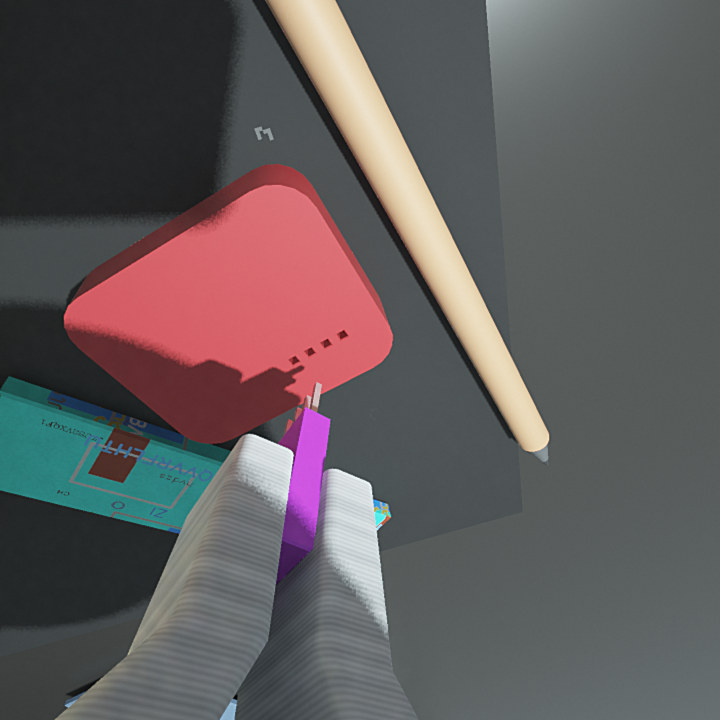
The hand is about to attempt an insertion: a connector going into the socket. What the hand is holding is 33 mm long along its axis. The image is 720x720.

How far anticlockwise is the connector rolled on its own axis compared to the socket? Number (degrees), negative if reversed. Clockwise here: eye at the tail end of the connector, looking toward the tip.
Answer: 29
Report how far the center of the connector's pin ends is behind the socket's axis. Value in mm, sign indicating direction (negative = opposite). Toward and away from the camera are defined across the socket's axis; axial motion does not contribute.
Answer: 6.2
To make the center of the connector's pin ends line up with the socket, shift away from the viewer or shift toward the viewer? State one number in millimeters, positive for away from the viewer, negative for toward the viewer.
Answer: -6.2
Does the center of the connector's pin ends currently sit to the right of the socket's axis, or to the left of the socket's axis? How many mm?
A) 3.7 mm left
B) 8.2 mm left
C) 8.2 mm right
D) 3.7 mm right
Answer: A
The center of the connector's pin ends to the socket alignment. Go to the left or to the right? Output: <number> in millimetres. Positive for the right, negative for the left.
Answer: 3.7
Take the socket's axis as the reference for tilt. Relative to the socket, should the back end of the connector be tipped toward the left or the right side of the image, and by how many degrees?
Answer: Toward the right side, 11 degrees
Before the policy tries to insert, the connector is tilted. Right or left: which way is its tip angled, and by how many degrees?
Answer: Right, 11 degrees
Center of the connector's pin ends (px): (303, 404)
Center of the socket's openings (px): (317, 348)
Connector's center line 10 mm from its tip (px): (295, 443)
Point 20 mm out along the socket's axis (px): (327, 424)
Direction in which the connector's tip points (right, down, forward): [0.04, -0.58, 0.81]
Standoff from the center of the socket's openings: 8.0 mm
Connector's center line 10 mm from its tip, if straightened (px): (306, 445)
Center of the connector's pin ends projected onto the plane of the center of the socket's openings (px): (301, 376)
